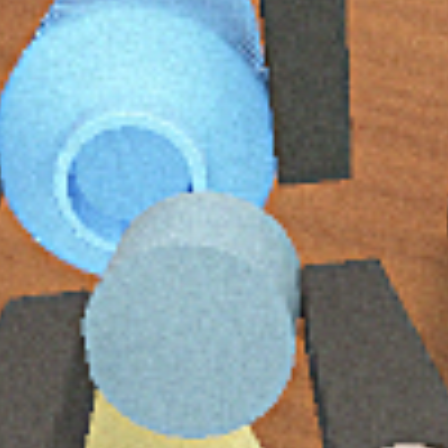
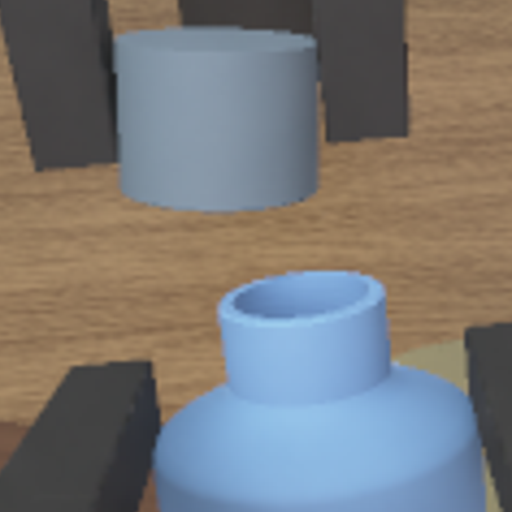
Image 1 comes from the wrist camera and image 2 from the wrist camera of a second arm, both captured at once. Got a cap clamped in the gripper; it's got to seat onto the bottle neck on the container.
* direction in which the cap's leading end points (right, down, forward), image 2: [-0.04, 0.95, 0.30]
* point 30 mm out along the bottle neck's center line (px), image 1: (115, 273)
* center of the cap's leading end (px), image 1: (206, 281)
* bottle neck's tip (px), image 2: (301, 295)
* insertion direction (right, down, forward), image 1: [-0.07, -0.33, 0.94]
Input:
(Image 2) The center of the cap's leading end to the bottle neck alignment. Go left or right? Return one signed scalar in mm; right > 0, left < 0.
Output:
+7.8
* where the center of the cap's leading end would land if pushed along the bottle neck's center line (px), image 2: (232, 278)
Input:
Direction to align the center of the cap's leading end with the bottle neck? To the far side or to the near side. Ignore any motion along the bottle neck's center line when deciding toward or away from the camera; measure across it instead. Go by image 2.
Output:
near side
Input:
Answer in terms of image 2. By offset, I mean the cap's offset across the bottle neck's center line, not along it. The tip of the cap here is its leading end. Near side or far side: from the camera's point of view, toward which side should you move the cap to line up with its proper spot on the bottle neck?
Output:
Near side
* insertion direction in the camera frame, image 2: [0.08, 0.95, 0.31]
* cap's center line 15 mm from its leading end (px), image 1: (191, 333)
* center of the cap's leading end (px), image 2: (220, 189)
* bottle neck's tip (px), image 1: (130, 186)
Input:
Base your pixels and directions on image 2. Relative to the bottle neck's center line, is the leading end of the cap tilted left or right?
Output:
left
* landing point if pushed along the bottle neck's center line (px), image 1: (206, 249)
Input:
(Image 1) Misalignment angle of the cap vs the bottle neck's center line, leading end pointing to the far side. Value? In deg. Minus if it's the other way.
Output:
-1
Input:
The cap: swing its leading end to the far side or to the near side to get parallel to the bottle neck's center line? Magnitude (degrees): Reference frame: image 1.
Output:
far side, 1 deg
